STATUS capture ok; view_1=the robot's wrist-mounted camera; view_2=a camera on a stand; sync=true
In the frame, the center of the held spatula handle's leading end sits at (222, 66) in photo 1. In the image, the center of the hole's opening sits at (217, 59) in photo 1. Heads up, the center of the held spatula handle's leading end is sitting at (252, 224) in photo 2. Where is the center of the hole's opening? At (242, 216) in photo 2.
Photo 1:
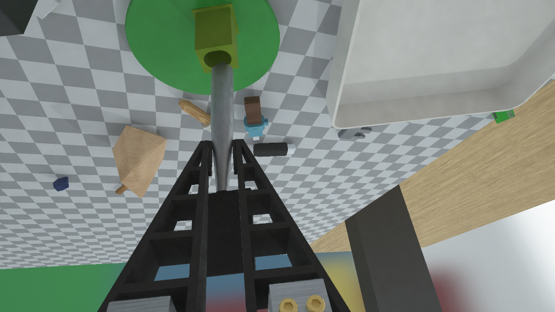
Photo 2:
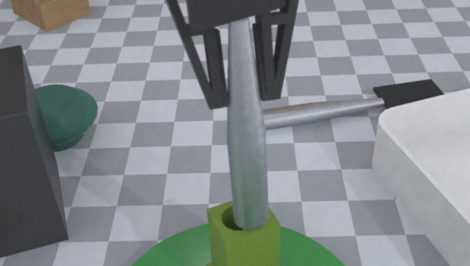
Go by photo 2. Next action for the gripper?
Twist the held spatula handle 3.0 deg clockwise, as seen from its rear end. Move the held spatula handle 3.5 mm to the left and 4.7 mm away from the viewer. Then push it straight in.

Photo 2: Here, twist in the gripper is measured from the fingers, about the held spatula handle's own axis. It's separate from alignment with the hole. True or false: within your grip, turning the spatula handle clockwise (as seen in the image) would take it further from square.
False

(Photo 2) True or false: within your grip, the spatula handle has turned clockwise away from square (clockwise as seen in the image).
False

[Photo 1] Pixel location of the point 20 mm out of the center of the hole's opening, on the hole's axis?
(218, 83)

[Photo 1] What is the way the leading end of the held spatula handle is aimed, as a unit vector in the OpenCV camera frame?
[-0.08, -0.87, 0.48]

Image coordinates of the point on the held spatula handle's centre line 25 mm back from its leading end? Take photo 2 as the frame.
(249, 177)

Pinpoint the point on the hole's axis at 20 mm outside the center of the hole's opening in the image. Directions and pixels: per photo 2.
(241, 179)

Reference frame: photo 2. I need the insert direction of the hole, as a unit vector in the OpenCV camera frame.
[0.04, 0.79, 0.62]

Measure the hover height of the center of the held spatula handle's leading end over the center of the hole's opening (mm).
0.3

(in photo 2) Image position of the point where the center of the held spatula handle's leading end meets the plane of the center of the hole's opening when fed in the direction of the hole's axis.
(252, 224)

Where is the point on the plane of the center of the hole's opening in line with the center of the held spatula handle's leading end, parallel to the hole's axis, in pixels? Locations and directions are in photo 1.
(222, 65)
